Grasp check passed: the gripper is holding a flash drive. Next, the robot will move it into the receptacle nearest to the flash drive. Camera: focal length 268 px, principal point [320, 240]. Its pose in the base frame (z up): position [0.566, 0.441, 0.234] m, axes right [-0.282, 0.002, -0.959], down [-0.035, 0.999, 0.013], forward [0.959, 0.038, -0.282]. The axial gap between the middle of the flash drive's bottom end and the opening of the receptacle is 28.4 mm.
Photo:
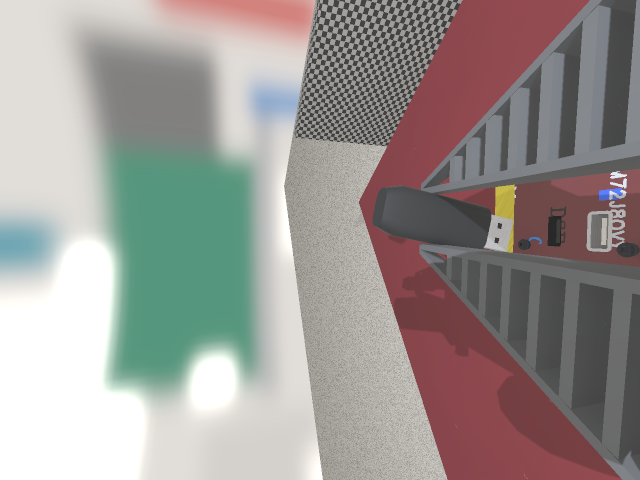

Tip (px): [505, 235]
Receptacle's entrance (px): [554, 231]
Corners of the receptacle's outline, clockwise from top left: [548, 216], [561, 215], [560, 246], [547, 245]
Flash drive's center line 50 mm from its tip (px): [384, 208]
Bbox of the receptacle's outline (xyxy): [547, 215, 561, 246]
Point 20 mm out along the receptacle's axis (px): [517, 231]
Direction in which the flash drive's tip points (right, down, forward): [0.95, 0.18, 0.24]
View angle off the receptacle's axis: 32°
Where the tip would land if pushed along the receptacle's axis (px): [558, 235]
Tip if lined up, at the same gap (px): [500, 231]

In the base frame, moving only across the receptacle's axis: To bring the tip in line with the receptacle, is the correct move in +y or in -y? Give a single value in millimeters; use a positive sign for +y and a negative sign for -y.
-1.6

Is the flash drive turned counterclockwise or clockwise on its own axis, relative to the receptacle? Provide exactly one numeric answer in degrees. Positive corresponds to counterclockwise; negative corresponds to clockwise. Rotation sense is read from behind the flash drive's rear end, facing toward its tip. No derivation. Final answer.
-2

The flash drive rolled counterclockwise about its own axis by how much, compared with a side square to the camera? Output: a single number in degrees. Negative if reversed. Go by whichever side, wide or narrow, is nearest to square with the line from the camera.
8

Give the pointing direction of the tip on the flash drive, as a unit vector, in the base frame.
[-0.04, 0.19, -0.98]

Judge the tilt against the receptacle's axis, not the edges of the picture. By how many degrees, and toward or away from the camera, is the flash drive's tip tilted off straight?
2 degrees, toward the camera.

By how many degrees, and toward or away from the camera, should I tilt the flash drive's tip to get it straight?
2 degrees, away from the camera.

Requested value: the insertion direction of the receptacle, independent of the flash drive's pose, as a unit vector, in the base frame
[0.00, 0.00, -1.00]

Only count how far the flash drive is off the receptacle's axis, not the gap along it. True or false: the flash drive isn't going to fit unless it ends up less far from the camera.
False

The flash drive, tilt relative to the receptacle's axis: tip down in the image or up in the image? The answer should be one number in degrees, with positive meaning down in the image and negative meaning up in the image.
11

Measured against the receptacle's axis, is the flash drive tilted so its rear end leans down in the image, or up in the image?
Up
